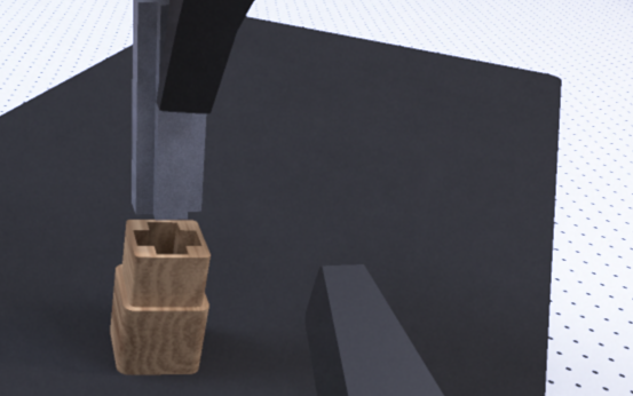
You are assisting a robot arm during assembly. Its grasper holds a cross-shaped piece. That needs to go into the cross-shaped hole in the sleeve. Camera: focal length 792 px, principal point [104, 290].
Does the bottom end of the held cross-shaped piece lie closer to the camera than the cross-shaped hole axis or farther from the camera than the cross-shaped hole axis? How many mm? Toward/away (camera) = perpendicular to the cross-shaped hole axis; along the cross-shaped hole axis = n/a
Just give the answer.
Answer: closer, 0.3 mm
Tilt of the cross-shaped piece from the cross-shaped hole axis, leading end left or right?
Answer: right
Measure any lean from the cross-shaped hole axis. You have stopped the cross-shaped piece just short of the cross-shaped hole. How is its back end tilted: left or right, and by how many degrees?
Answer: Left, 5°
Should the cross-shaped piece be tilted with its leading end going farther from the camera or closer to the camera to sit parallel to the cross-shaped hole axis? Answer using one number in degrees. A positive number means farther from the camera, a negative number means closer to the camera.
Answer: +5
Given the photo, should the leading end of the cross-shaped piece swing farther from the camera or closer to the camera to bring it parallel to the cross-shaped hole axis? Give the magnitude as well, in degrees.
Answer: farther, 5°
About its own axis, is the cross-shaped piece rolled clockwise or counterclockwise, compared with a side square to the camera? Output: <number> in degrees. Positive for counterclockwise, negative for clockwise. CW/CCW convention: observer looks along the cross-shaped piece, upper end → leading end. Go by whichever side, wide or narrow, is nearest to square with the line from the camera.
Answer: +10
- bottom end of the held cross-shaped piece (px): [166, 206]
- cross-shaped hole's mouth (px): [167, 237]
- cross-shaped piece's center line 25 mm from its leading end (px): [168, 122]
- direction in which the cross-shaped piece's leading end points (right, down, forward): [0.01, 0.88, 0.48]
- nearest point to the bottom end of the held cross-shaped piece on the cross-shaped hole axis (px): [171, 207]
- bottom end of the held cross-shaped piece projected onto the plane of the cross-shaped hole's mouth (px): [162, 237]
